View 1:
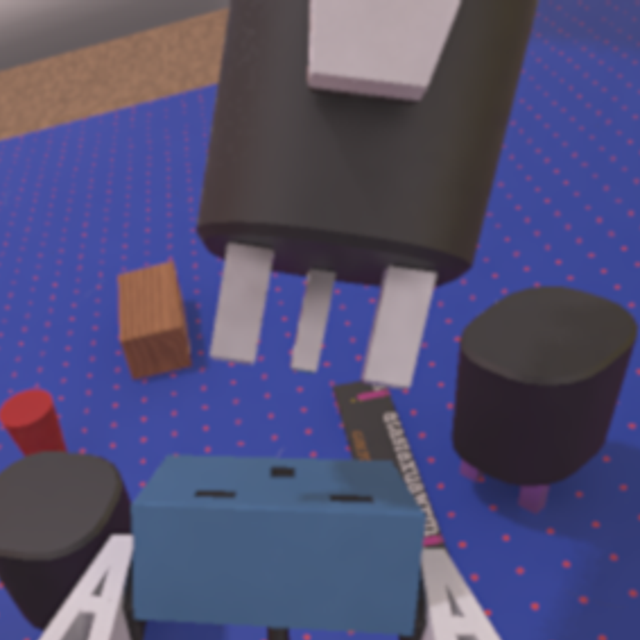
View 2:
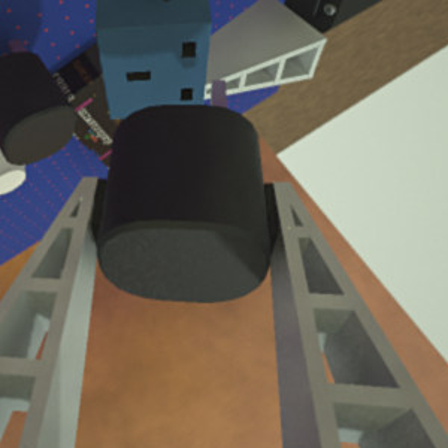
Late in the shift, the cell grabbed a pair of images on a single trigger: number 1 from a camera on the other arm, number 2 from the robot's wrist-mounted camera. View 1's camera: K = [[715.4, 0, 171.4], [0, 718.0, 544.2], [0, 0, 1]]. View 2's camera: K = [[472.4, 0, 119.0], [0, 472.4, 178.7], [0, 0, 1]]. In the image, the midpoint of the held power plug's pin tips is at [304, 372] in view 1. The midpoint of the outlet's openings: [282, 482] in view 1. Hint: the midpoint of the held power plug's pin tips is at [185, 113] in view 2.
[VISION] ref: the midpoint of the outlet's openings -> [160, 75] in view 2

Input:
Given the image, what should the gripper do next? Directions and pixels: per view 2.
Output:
Tilt the held power plug's rear end 4° right and 9° away from the camera, pivoting on its tip. Shift the held power plug 7.4 mm left and 2.1 mm away from the camera. Then guide it straight in.
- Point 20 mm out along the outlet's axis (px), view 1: [288, 365]
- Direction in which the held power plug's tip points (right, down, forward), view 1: [-0.15, 0.95, 0.27]
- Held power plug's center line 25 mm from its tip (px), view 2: [183, 173]
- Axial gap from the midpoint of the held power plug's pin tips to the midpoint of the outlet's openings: 19.5 mm
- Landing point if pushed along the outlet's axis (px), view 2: [181, 68]
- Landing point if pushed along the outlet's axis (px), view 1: [297, 493]
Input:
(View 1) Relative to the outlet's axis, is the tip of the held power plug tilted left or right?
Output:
Left
